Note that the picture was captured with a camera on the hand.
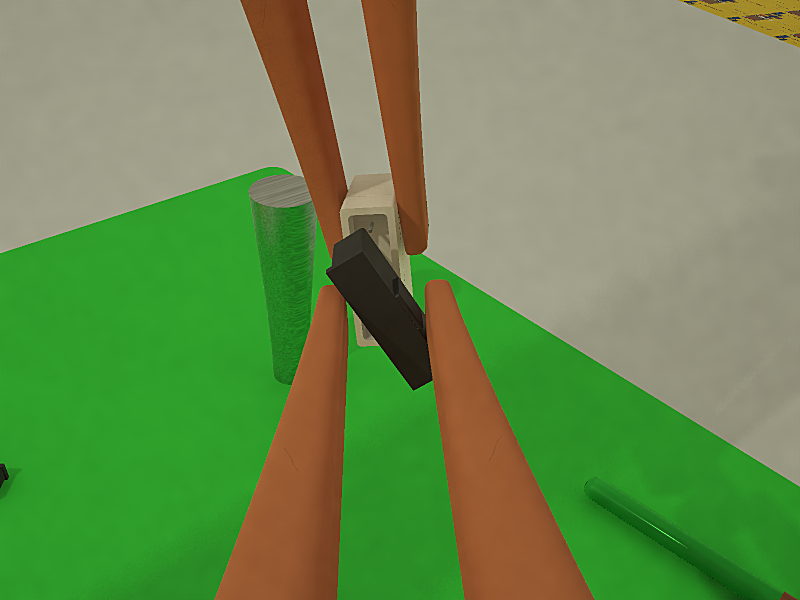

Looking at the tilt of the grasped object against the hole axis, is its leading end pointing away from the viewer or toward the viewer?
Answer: away
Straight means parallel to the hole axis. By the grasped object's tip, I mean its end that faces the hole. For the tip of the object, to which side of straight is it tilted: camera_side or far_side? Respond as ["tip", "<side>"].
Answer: ["tip", "far_side"]
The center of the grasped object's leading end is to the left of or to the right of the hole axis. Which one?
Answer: right
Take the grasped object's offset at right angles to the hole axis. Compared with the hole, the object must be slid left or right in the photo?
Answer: Left
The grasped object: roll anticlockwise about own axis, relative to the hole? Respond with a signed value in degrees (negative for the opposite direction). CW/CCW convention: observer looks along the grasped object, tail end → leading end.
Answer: 27
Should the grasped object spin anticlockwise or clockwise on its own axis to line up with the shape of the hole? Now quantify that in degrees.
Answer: clockwise, 27 degrees
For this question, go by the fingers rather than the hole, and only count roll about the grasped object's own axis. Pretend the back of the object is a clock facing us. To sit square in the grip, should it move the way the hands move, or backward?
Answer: It should move the way the hands move, 30°.
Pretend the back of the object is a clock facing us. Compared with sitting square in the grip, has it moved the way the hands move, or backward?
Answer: It has moved backward, 30°.
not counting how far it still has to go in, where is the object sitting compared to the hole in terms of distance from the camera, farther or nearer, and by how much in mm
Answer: nearer, 1.2 mm
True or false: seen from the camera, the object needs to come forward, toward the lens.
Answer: False
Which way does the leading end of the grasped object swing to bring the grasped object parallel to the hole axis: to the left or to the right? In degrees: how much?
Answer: right, 6 degrees
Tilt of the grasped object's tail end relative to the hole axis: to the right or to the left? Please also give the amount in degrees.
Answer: right, 6 degrees
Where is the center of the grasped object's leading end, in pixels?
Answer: (387, 291)
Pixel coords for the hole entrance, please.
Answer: (374, 279)
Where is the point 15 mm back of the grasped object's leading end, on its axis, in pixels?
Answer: (388, 321)
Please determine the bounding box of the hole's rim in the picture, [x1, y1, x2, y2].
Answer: [347, 213, 399, 340]
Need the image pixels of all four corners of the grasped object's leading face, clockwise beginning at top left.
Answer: (331, 245), (363, 226), (439, 334), (408, 351)
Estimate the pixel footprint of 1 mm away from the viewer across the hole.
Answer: 3.7
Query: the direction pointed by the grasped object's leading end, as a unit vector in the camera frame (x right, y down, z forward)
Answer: [-0.04, -0.45, 0.89]
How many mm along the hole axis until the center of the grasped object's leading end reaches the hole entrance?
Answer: 6.4 mm
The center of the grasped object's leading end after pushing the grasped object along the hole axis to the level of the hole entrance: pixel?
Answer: (389, 278)
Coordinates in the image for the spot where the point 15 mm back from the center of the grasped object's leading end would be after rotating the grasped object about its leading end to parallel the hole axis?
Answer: (380, 323)
